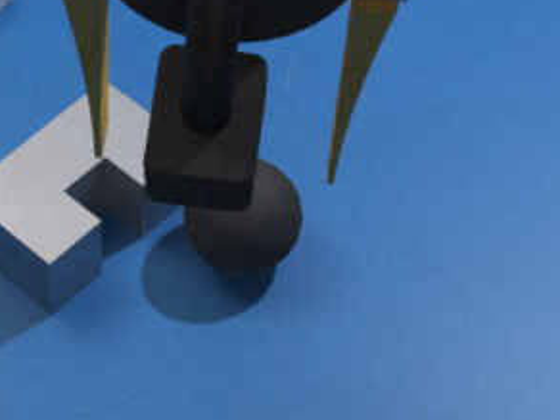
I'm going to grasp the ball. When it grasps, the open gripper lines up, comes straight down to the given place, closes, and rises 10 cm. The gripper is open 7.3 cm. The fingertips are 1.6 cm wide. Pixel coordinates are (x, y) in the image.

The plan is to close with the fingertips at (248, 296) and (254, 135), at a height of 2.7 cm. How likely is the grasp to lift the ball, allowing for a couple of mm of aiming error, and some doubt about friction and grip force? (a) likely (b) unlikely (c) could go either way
a
